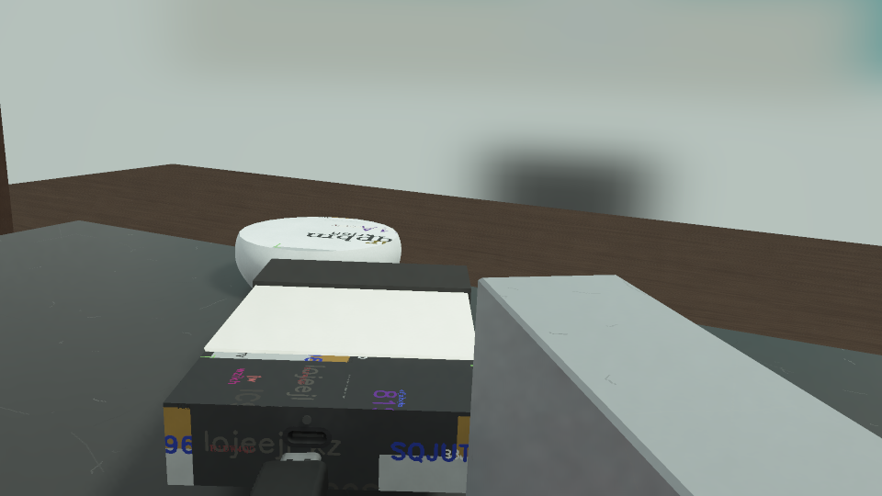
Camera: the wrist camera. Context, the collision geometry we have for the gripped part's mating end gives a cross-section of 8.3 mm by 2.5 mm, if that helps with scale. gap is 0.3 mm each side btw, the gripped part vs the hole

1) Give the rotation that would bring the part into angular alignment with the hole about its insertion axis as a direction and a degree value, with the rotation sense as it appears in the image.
clockwise 3 deg
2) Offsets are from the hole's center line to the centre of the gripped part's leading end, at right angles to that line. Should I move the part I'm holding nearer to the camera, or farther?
I should move it nearer.
